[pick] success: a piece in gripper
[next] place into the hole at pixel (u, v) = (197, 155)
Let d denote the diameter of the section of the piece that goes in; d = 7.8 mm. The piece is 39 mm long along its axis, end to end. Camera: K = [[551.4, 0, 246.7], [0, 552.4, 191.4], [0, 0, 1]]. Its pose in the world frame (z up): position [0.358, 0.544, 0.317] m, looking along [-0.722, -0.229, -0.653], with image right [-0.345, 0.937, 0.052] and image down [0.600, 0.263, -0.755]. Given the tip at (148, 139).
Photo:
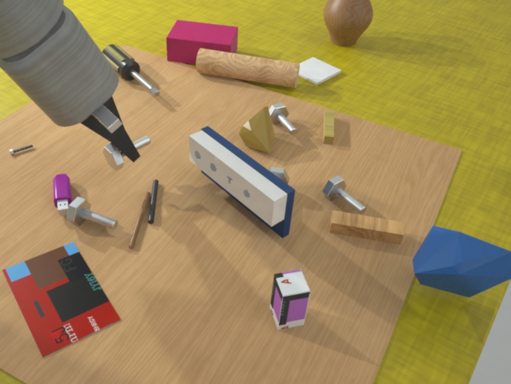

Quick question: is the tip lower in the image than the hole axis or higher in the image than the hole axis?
Higher

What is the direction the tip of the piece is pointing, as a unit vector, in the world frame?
[-0.87, 0.48, 0.08]

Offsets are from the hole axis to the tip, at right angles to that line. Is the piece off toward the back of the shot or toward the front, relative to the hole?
Toward the back

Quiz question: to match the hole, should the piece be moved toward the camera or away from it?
Toward it

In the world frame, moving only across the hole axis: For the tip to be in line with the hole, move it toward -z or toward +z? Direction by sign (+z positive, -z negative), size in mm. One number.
-2.7

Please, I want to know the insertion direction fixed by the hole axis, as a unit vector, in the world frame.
[-0.88, 0.48, 0.00]

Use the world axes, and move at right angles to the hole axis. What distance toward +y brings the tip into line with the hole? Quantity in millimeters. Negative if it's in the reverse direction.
35.6

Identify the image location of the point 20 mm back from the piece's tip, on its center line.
(128, 149)

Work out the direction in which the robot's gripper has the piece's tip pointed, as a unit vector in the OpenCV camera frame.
[0.76, -0.46, 0.47]

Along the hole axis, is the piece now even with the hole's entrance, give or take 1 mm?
No

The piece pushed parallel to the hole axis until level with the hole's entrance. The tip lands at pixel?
(169, 130)

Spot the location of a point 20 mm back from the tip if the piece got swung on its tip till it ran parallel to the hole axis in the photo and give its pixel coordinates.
(128, 148)
